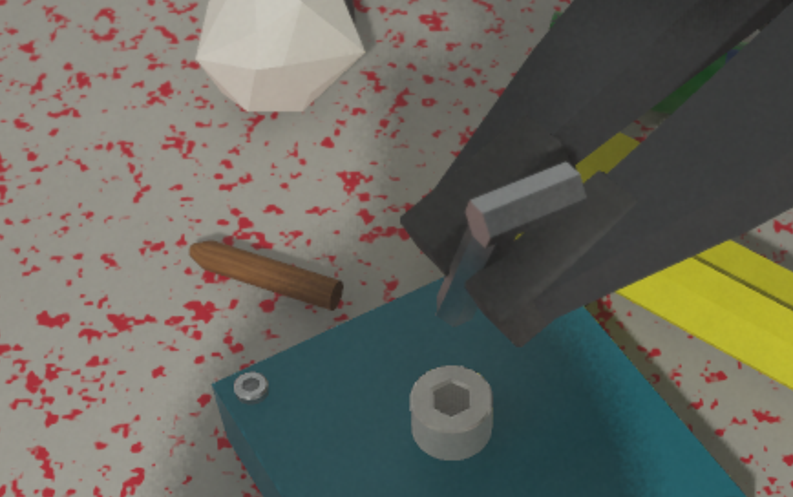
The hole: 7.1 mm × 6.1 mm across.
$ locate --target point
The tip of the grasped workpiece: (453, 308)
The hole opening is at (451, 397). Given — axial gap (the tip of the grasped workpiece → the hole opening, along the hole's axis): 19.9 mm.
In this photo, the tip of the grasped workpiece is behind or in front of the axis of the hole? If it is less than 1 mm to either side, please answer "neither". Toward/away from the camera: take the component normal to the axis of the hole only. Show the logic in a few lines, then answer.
Tip at (453, 308), hole at (451, 397)
Gap along the axis ≈ 19.9 mm
Pushed straight in, it lands at (454, 383)
Its miss has a component of 14.0 px away from the viewer
Scale that way ≈ 4.78 px/mm
Offset = 14.0 / 4.78 = 2.9 mm
Final answer: behind
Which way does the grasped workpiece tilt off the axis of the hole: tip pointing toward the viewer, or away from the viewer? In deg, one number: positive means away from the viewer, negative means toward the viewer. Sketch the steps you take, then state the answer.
Tip at (453, 308)
30 mm back along its center line: (494, 225)
If it were straight, that would be at (453, 167)
The difference has a component of 48.4 px toward the viewer
At about 5.41 px/mm, that's 48.4 / 5.41 = 8.9 mm
Its top leans asin(8.9 / 30) = 17° that way, so its tip points away from the viewer
Final answer: 17
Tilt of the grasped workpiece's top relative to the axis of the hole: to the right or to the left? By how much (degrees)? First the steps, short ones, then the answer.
Tip at (453, 308)
30 mm back along its center line: (494, 225)
If it were straight, that would be at (453, 167)
The difference has a component of 40.3 px to the right
At about 7.44 px/mm, that's 40.3 / 7.44 = 5.4 mm
Its top leans asin(5.4 / 30) = 10° that way, so its tip points to the left
Final answer: right, 10°
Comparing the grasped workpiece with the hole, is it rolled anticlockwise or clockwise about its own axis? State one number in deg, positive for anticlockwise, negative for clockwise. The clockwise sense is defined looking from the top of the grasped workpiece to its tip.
-2
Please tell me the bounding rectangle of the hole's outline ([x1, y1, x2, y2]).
[433, 381, 470, 413]
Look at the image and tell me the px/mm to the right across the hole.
5.9
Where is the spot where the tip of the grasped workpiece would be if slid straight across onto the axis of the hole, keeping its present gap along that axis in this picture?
(450, 323)
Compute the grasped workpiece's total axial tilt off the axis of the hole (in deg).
20°
